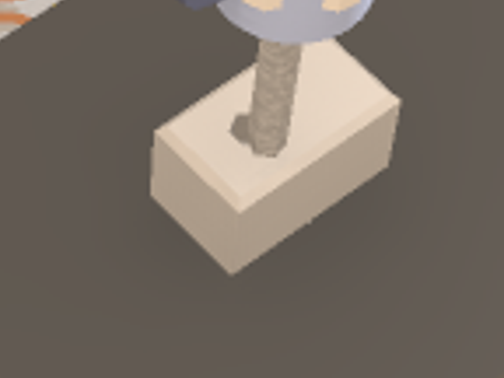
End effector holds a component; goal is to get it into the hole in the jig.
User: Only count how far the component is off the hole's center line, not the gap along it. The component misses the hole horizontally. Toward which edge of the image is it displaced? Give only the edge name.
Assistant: right

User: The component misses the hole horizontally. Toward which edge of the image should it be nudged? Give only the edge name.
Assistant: left

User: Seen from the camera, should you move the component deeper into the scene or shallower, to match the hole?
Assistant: Deeper

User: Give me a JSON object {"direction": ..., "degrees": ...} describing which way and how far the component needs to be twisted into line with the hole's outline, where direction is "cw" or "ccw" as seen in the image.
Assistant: {"direction": "ccw", "degrees": 16}

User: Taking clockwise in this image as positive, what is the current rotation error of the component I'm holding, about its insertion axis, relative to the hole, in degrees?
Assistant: +16°
